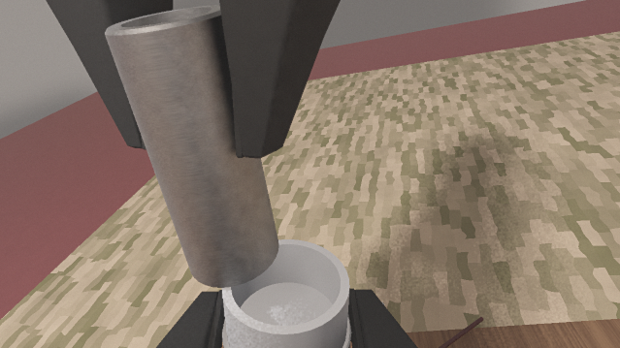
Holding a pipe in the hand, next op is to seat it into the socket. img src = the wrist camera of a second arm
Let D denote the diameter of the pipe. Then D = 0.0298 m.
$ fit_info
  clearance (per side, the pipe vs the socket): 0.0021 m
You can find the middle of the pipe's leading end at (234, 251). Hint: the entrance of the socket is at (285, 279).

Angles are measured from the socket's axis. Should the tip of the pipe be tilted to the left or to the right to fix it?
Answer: The tip should be tilted to the left.

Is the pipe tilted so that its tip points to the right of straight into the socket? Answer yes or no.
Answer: yes

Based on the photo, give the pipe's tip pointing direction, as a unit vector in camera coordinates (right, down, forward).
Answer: [0.14, 0.89, 0.44]

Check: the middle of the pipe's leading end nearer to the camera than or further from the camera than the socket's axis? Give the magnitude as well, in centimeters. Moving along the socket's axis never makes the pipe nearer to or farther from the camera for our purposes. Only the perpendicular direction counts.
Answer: 1.14 cm further

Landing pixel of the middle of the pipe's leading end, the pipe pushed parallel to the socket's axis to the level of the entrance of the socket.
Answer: (235, 259)

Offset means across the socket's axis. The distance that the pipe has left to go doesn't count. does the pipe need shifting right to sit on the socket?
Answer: yes

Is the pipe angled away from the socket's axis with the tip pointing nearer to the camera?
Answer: no

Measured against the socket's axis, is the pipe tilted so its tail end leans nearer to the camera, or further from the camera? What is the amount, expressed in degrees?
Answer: 2.1 degrees nearer

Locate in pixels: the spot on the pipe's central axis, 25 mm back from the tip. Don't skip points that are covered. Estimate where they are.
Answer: (216, 189)

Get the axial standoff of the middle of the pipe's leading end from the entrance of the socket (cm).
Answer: 0.32

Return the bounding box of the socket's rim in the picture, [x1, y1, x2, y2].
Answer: [230, 244, 340, 325]

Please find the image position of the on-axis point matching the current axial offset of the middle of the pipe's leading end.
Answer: (285, 271)
